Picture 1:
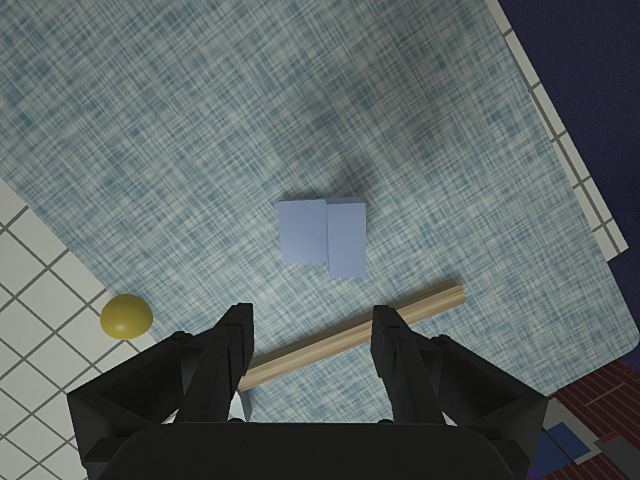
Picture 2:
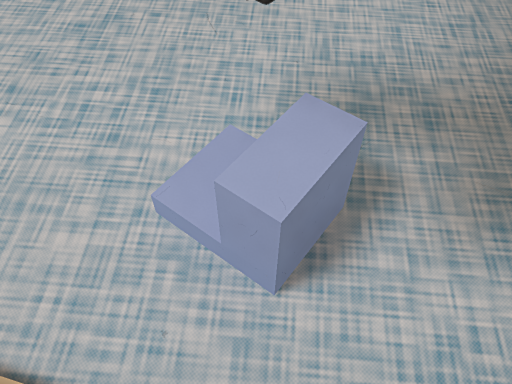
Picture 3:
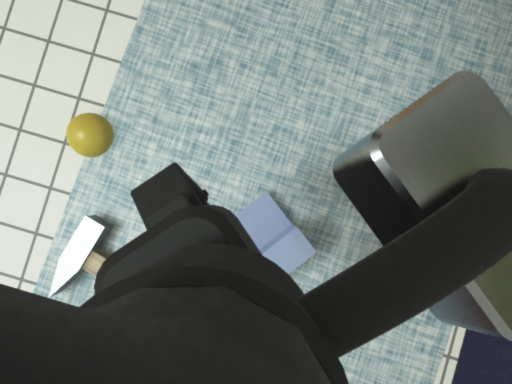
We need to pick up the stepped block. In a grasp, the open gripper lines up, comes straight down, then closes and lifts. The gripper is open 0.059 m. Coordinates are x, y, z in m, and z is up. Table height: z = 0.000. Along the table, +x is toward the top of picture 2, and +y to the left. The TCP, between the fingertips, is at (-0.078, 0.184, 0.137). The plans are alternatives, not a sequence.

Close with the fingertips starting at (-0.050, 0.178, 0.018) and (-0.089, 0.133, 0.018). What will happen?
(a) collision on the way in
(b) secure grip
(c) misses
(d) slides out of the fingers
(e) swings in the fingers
b

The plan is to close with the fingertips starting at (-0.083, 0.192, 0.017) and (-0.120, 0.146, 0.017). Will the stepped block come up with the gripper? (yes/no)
yes

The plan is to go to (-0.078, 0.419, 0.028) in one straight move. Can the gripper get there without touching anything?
Yes

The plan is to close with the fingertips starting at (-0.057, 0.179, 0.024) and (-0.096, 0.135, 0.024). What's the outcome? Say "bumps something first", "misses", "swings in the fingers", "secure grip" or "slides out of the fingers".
secure grip

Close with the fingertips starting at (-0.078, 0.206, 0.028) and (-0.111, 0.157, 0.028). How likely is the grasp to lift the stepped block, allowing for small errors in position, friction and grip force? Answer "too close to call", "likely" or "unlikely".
too close to call

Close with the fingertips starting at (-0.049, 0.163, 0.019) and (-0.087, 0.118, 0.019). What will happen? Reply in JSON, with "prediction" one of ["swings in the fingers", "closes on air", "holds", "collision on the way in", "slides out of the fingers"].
{"prediction": "holds"}

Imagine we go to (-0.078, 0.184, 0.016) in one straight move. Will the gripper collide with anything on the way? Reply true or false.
true

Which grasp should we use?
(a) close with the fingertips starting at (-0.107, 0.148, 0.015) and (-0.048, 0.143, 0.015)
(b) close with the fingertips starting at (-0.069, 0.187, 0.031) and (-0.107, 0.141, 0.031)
(b)

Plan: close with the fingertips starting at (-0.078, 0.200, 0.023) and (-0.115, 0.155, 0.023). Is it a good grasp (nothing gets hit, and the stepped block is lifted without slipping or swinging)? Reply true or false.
true

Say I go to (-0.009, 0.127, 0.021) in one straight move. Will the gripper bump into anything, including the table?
Yes.
